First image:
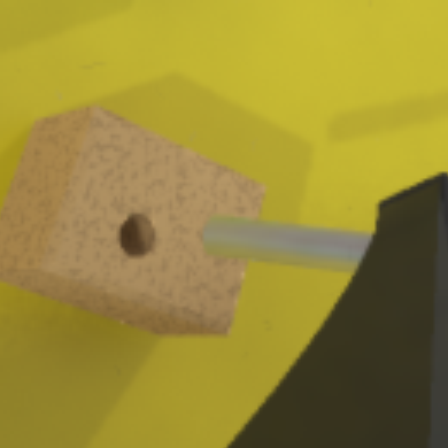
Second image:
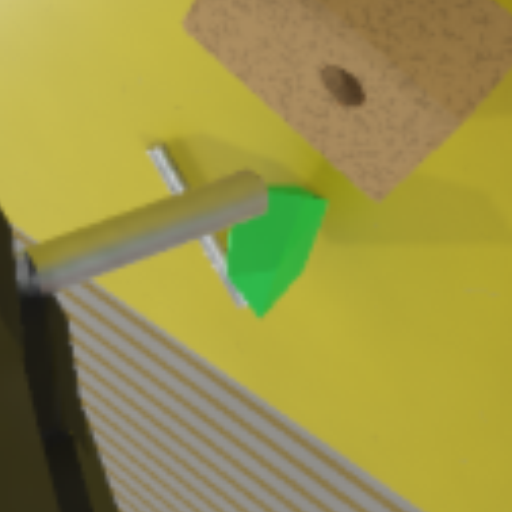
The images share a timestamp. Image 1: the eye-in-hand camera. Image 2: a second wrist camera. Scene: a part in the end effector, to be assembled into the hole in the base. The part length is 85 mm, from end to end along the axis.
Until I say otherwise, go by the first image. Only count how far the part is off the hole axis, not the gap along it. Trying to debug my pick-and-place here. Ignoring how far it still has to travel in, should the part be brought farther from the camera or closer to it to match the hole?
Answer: Farther

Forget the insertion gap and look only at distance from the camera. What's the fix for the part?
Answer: Move it away from the camera.

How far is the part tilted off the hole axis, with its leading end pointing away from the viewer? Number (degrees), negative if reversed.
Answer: -18.9

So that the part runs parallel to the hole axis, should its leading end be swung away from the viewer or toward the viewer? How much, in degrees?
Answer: 18.9° away

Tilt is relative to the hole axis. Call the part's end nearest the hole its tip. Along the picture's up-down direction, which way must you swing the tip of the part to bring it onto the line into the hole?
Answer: Downward

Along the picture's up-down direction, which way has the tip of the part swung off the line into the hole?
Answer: Upward
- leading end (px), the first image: (210, 234)
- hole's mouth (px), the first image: (138, 235)
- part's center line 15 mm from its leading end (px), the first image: (286, 243)
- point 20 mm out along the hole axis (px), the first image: (203, 227)
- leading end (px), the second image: (257, 190)
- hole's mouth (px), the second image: (340, 87)
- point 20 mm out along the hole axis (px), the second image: (264, 165)
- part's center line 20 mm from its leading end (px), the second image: (140, 233)
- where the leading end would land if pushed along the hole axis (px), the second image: (354, 89)
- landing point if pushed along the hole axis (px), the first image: (127, 243)

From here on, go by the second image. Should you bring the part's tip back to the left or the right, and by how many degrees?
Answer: The left, 21.6°
